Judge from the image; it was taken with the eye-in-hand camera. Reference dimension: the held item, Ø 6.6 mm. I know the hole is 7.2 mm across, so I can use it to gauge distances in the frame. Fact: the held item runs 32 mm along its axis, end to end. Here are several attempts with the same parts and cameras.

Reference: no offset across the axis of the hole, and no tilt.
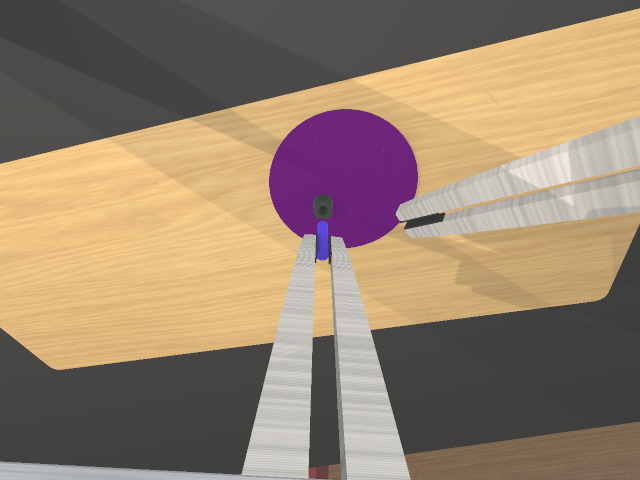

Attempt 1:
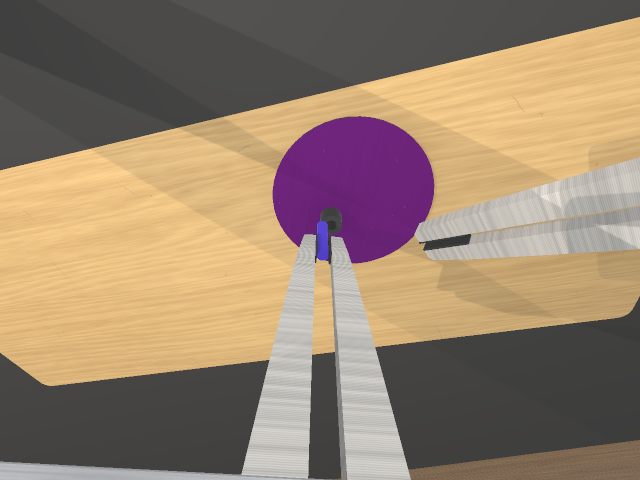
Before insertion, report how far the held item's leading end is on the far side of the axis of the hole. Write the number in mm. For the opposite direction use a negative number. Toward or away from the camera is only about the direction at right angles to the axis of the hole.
0
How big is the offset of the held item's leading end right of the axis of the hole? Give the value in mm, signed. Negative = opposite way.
-6
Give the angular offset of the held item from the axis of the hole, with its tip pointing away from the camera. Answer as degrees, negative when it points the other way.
-0.2
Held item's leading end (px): (322, 225)
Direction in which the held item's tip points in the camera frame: [0.00, -0.57, 0.82]

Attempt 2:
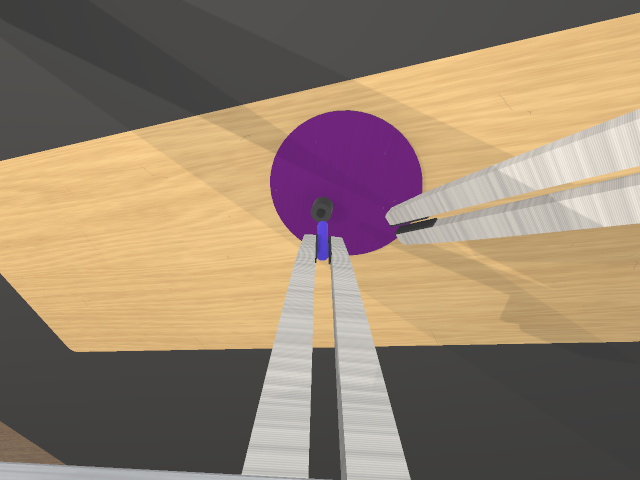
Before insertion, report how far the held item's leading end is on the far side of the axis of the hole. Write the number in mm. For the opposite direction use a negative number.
+1
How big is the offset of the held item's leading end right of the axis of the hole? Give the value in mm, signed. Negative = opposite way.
+4
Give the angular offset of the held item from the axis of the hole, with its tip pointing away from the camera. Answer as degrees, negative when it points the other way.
-0.9
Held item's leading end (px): (322, 225)
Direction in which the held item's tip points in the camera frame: [0.01, -0.56, 0.83]

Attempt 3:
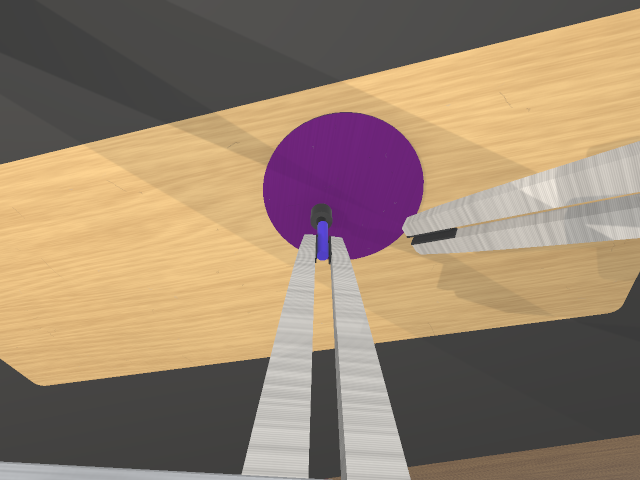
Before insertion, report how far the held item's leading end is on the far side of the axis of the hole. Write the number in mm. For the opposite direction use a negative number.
+2
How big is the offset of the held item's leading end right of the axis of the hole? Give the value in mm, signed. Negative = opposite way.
+1
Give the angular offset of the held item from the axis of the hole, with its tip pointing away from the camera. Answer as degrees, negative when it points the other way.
-0.1
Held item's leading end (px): (322, 225)
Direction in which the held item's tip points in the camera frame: [0.01, -0.56, 0.83]

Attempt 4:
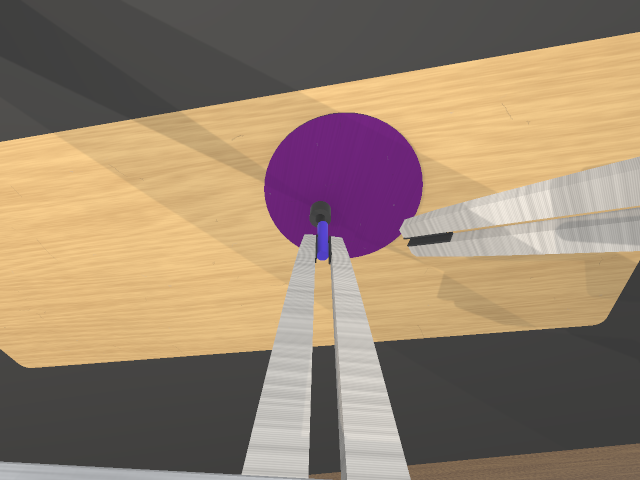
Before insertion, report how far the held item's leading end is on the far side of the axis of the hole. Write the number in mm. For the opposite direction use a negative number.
+2
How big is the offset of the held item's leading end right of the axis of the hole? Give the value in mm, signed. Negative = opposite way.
+2
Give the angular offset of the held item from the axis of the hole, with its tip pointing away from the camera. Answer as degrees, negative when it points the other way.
0.0
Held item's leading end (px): (322, 225)
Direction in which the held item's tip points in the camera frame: [0.01, -0.56, 0.83]

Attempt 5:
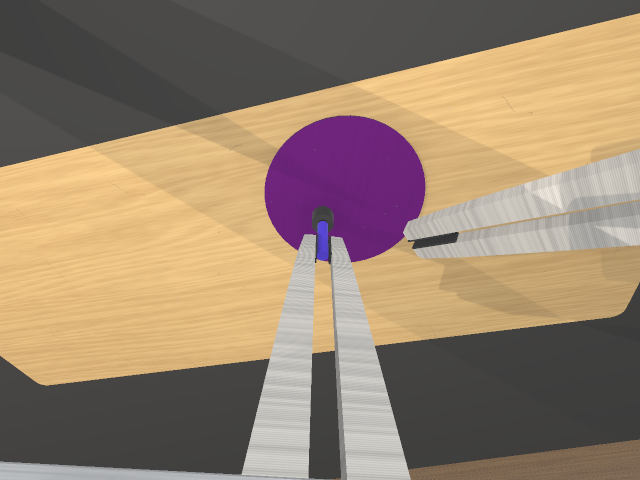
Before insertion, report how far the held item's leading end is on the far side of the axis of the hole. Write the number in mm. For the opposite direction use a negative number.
0
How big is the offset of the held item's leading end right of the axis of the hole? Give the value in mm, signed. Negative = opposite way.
0
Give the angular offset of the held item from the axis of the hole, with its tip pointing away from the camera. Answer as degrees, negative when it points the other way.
-0.1
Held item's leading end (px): (322, 225)
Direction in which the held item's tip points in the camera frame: [0.01, -0.56, 0.83]
